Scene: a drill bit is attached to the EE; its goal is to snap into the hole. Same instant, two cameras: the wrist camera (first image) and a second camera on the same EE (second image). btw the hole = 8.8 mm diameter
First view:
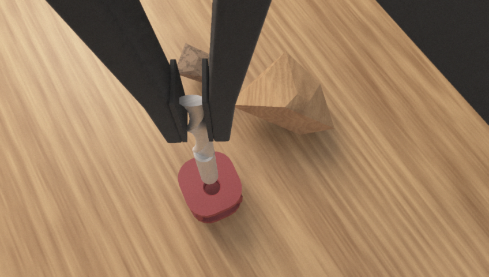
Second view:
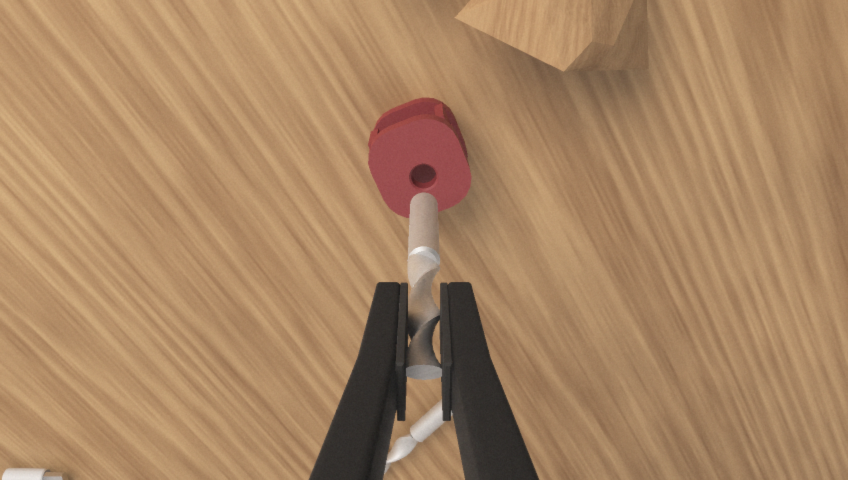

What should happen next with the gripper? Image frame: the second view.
It's lined up and straight, so guide it straight in.
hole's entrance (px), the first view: (212, 186)
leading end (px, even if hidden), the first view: (209, 176)
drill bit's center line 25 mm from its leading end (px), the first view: (206, 160)
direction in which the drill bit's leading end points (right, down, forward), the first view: [-0.02, 0.36, 0.93]
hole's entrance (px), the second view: (423, 177)
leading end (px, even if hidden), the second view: (423, 204)
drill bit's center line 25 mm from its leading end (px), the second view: (423, 240)
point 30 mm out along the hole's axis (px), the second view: (424, 214)
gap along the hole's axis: 22 mm
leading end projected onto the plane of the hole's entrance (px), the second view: (423, 177)
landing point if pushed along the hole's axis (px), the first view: (212, 187)
